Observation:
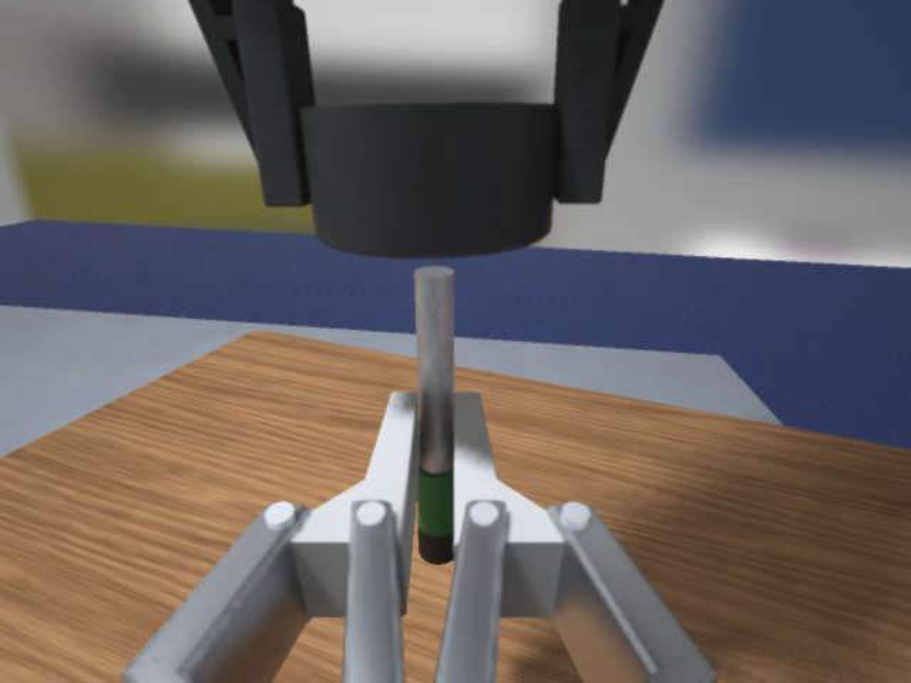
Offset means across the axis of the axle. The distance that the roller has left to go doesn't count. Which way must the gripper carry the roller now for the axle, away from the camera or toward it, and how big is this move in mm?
Away from the camera, 18.0 mm.
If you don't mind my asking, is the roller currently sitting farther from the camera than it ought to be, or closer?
closer
